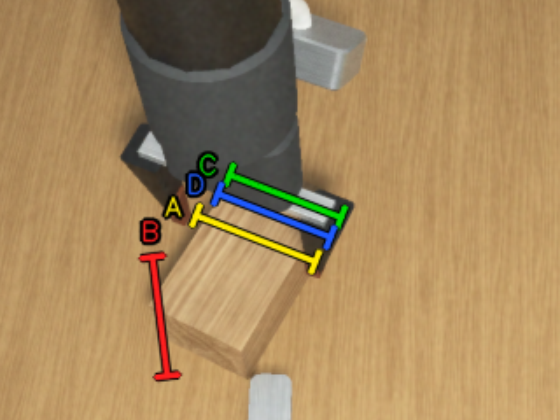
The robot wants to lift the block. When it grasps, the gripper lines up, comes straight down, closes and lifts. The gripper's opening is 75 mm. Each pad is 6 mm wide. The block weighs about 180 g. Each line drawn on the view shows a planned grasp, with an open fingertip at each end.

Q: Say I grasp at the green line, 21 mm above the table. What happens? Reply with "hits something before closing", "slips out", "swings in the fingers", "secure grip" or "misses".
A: secure grip
